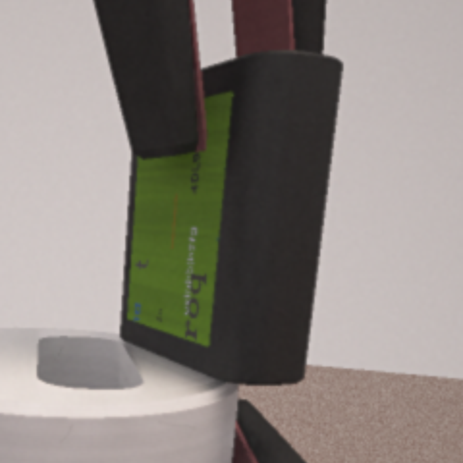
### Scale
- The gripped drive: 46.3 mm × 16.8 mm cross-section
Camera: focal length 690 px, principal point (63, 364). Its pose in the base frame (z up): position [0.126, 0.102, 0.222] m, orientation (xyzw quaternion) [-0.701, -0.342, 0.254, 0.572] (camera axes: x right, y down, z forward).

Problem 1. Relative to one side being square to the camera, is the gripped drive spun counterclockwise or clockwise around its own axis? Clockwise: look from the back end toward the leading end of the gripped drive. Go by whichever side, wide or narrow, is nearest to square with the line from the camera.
counterclockwise
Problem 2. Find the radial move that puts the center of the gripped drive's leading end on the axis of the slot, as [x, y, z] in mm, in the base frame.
[-15.2, -15.8, 0.2]
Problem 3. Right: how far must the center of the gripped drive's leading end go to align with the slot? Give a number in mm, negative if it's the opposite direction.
-21.9
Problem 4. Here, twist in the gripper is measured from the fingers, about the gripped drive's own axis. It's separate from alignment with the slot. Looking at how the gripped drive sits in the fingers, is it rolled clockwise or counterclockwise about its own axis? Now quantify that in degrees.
clockwise, 7°
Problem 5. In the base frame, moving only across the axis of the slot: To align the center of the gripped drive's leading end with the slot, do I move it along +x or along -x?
-x
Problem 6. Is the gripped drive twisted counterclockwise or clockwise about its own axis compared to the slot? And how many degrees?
counterclockwise, 20°
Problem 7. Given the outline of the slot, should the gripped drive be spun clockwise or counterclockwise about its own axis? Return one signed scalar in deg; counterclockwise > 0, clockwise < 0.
-20
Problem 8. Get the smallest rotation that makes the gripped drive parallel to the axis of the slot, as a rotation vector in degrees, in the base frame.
[0, 0, 0]
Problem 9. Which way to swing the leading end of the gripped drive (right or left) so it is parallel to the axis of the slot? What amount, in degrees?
0°
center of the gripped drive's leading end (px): (200, 356)
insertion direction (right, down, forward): [-0.05, 0.98, 0.21]
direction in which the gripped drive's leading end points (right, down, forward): [-0.05, 0.98, 0.21]
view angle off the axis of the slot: 78°
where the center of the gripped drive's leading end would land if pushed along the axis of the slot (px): (199, 365)
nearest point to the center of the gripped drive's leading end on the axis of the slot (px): (85, 349)
